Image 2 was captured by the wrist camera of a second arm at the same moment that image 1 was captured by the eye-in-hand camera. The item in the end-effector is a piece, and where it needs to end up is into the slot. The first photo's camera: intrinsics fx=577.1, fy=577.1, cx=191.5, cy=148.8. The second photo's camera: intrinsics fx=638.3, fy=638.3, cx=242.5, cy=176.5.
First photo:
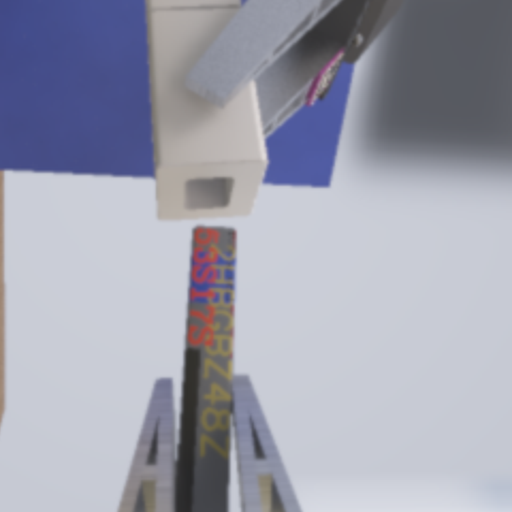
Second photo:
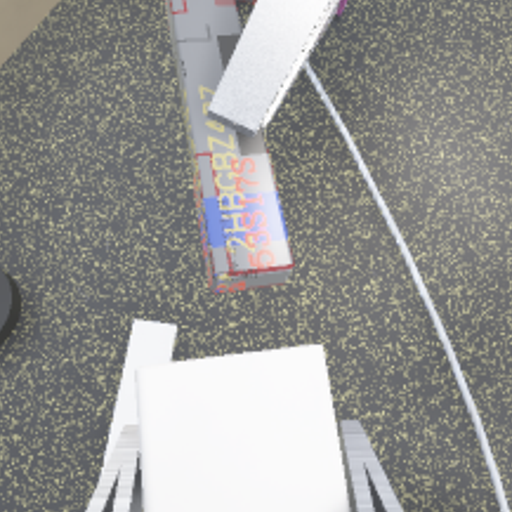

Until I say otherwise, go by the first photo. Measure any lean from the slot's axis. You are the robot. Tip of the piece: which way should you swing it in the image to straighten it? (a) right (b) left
b

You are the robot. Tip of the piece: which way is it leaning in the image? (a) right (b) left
a

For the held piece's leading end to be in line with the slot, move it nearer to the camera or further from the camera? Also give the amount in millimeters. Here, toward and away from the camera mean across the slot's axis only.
6.8 mm further

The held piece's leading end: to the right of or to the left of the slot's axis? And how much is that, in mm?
0.4 mm right

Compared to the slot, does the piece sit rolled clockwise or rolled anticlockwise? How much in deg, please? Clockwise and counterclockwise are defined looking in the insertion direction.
3° anticlockwise

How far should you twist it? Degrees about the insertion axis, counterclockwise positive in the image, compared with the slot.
-3

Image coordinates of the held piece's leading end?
(214,237)

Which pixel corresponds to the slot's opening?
(208,194)

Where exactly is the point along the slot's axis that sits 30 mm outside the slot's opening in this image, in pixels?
(221,319)

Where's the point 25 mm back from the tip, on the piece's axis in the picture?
(208,355)

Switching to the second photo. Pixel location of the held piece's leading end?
(252,282)

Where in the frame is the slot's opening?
(225,361)

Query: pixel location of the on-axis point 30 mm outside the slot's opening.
(207,203)

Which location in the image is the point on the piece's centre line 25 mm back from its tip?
(230,168)

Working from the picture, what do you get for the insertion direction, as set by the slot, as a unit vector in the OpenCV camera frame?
[0.13, 0.93, -0.34]

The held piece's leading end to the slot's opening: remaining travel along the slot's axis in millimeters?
13.7 mm

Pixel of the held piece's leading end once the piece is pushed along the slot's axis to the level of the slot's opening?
(262,356)

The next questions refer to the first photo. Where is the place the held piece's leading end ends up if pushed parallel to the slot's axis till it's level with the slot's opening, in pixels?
(208,181)

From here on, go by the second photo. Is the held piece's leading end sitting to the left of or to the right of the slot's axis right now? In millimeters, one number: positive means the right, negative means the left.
6.7
